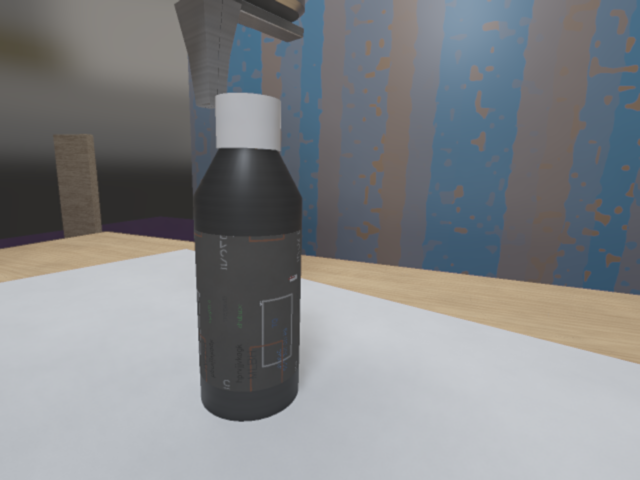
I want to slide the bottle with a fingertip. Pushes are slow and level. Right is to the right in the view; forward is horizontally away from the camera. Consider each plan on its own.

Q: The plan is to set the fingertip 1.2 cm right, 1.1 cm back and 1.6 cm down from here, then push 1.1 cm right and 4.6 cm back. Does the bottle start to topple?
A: Yes.

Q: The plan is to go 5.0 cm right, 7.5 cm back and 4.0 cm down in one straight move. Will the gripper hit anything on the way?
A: Yes

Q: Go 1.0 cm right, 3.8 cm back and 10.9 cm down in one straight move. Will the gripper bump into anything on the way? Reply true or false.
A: true

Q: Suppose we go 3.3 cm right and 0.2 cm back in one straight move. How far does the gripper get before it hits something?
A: All the way

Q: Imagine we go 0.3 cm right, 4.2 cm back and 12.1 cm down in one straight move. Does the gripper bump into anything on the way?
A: Yes.
